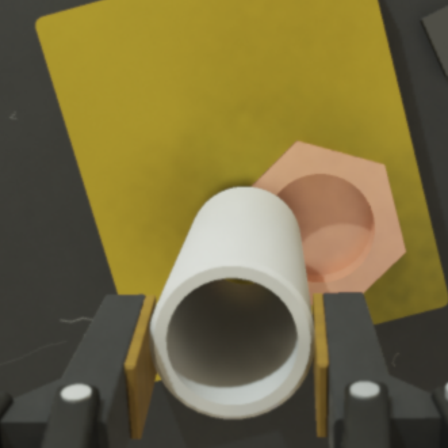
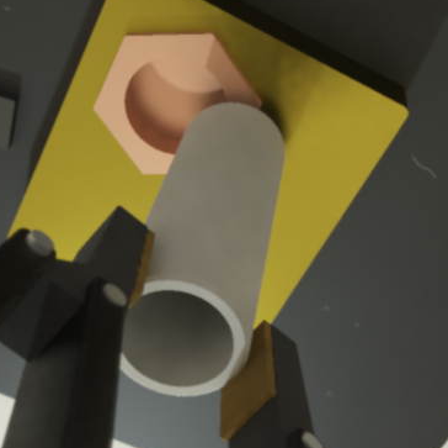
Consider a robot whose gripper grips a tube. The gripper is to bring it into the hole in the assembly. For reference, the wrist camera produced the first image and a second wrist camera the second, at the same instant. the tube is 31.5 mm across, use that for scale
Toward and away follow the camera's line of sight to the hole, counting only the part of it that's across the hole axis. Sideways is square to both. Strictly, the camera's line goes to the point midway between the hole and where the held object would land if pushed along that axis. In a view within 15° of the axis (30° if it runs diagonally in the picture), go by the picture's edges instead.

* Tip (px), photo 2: (233, 151)
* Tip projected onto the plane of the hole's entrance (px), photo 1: (246, 239)
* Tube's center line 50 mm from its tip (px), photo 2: (208, 232)
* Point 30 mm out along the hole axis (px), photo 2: (156, 149)
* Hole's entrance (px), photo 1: (319, 228)
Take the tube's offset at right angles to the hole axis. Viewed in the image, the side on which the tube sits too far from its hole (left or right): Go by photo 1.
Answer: Left
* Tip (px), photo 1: (245, 241)
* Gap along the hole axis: 4.1 mm
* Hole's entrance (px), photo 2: (175, 107)
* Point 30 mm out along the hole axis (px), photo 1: (323, 248)
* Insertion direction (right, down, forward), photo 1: [-0.01, -0.20, 0.98]
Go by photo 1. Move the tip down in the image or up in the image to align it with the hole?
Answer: Up
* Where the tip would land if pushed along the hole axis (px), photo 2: (235, 145)
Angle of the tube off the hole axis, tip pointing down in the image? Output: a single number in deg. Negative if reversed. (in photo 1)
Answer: -1
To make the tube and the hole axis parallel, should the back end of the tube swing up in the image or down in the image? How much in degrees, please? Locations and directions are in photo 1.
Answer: Up, 1°
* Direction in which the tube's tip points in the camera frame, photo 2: [0.12, -0.49, 0.86]
